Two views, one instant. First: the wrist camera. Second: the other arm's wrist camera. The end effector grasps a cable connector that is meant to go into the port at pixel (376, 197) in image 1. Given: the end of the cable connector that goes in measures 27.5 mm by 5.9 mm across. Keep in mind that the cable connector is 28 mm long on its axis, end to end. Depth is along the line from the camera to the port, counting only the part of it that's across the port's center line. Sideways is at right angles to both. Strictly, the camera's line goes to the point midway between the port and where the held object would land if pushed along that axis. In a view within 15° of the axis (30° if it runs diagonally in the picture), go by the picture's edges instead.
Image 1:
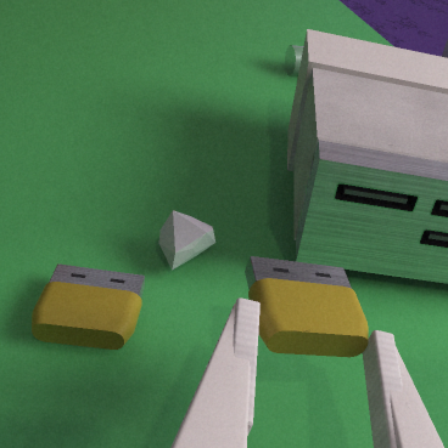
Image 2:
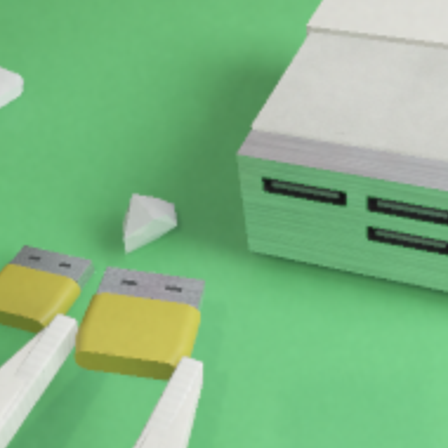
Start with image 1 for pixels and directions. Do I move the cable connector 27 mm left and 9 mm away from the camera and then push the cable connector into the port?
No. That move goes the wrong way. Swing the cable connector's tail end 11.3 deg left and 3.9 deg towards the camera, pivoting on its leading end. Roll it 8.0 deg counterclockwise, as seen from its tail end. Shift the cable connector 27 mm right and 9 mm away from the camera. Then push it straight in.
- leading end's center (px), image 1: [295, 269]
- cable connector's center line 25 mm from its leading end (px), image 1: [316, 335]
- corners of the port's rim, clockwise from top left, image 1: [338, 183], [418, 196], [412, 211], [334, 199]
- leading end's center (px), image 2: [156, 279]
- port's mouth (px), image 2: [304, 191]
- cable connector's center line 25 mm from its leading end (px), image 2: [129, 356]
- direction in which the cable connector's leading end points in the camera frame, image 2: [0.09, -0.60, 0.80]
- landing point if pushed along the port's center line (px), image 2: [221, 176]
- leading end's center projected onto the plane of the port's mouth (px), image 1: [294, 183]
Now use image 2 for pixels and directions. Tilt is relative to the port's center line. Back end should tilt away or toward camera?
away
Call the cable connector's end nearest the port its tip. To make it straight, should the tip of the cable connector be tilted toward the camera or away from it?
The tip should be tilted 5.1° toward the camera.
